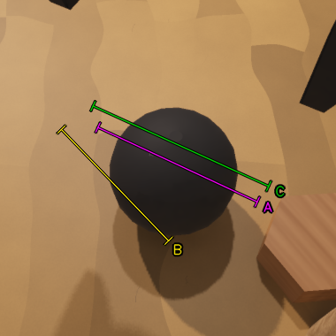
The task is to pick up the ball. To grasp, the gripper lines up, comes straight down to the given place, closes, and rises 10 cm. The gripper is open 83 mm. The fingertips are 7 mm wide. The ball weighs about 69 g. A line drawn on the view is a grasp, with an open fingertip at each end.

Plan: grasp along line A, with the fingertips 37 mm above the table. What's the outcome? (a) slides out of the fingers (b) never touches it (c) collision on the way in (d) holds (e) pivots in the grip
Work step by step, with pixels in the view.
Open fingertips: (97, 127) and (257, 201)
Way in: clear.
The fingers overlap it by 23 mm from their tips.
Width at the pads: 57 mm
Once gripped, the pads press on it about 10° from head-on.
Weight: about 69 g
Center of mass: (173, 171), 1 mm horizontally from the middle of where it's gripped
The pads can hold that.
Answer: d
